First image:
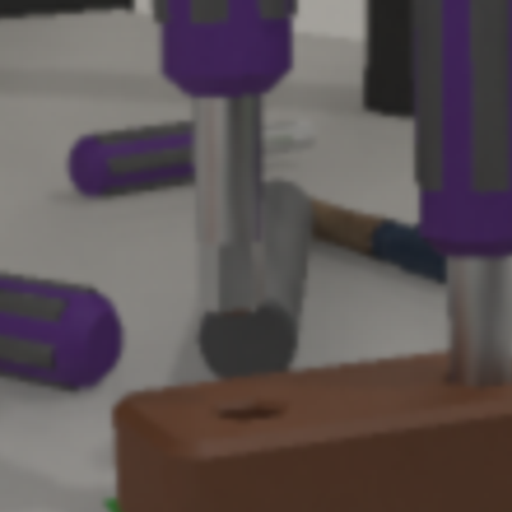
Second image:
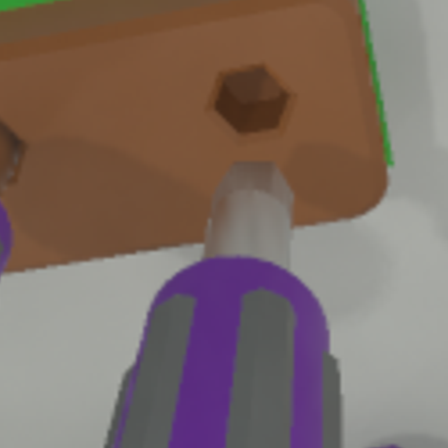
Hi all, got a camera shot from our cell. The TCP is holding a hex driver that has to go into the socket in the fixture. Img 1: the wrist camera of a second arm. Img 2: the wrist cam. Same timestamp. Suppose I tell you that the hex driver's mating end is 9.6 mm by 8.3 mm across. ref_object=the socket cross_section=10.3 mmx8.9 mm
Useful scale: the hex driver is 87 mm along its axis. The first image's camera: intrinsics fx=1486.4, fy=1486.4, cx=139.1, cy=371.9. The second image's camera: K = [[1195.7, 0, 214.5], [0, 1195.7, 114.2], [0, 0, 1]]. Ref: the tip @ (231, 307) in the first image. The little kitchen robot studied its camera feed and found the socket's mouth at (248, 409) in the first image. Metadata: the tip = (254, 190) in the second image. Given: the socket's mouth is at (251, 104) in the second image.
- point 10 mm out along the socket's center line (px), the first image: (246, 340)
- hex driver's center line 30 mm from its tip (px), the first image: (227, 95)
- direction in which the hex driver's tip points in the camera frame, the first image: [0.04, 0.96, 0.27]
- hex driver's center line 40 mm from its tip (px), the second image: (231, 377)
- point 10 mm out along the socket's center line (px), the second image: (247, 137)
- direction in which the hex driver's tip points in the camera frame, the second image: [0.08, -0.37, 0.93]
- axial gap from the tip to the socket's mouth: 14 mm
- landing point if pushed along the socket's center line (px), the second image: (258, 142)
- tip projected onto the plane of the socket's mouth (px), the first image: (235, 400)

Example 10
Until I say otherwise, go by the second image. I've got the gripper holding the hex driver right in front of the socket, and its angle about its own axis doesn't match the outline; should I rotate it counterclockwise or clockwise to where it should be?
Rotate it 13° counterclockwise.

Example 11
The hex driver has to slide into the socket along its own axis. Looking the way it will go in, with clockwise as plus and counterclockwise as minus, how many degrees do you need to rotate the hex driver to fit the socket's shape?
-13°

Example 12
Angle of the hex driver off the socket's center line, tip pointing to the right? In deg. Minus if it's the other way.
+1

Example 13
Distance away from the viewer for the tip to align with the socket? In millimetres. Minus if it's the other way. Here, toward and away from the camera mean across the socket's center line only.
-5

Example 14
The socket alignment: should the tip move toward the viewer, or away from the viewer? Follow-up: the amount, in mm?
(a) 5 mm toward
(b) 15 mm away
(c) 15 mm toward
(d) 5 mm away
a

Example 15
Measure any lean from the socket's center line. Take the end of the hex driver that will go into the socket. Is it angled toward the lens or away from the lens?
Away from the lens

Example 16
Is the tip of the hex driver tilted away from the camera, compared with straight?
Yes

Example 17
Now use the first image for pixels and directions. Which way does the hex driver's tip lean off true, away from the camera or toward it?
Away

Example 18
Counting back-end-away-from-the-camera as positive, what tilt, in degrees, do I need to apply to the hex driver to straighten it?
2 degrees
